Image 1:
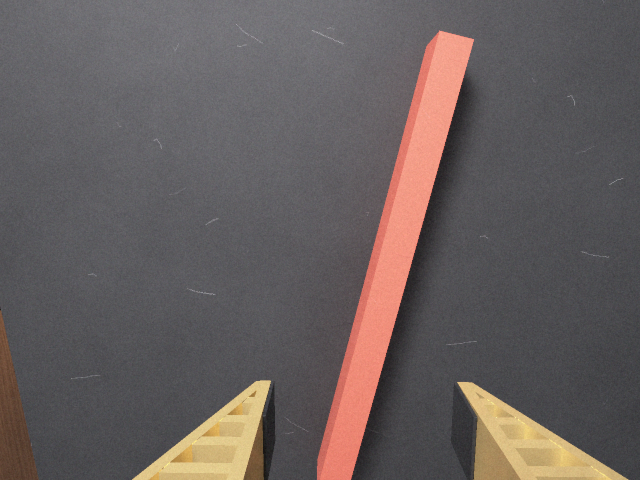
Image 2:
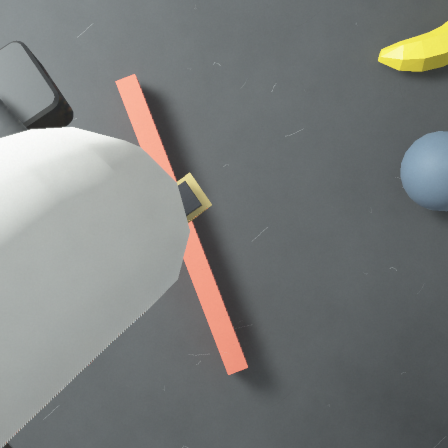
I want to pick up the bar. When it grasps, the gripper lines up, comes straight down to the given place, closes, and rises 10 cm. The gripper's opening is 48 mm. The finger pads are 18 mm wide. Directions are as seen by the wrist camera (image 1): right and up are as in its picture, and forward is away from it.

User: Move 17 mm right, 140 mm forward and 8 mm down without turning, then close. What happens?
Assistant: It's held firmly, and lifts cleanly.

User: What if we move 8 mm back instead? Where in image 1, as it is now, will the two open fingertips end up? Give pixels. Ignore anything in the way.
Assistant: (271, 422) and (461, 424)

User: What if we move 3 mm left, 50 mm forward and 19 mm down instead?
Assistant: (279, 413) and (406, 415)

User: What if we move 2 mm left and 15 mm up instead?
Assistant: (269, 355) and (446, 356)

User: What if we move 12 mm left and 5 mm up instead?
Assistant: (229, 394) and (406, 395)
